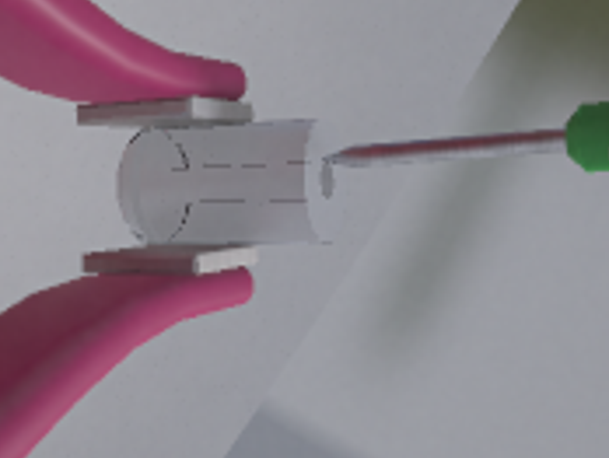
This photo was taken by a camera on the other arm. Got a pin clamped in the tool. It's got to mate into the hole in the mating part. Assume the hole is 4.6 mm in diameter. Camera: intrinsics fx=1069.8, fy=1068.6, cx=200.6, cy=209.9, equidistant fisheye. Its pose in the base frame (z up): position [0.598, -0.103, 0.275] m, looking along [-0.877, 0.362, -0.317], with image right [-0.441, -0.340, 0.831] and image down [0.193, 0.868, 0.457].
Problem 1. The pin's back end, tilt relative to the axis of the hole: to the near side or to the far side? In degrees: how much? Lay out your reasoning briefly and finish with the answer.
If it were straight, the pin would be seen about 70° from end-on
It's seen about 67° from end-on
Its back end leans 70 - 67 = 3° to the near side, so its tip points to the far side
Answer: 3° to the near side

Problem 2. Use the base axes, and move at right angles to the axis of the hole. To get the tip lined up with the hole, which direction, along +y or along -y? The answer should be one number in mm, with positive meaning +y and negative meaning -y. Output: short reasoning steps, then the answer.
Move toward the bottom of the picture ≈ 2.6 mm, along [0.15, 0.87, 0.48]
Move to the far side ≈ 1.7 mm, along [-0.99, 0.13, 0.07]
y: 2.6 × 0.87 + 1.7 × 0.13 = 2.5 mm
Answer: 2.5

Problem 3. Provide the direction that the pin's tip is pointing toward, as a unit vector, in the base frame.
[-0.05, 0.52, -0.85]

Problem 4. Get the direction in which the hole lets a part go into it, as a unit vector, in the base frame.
[0.00, 0.48, -0.87]
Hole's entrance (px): (327,180)
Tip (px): (322,159)
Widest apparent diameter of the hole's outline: 38 px
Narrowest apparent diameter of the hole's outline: 13 px
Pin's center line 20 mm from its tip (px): (483,146)
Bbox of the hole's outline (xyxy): [320, 161, 333, 199]
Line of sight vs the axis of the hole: 70°

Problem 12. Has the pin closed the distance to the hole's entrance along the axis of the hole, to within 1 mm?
Yes
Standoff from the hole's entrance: 0.2 mm
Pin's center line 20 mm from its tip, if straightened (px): (485,153)
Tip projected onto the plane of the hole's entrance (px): (321,159)
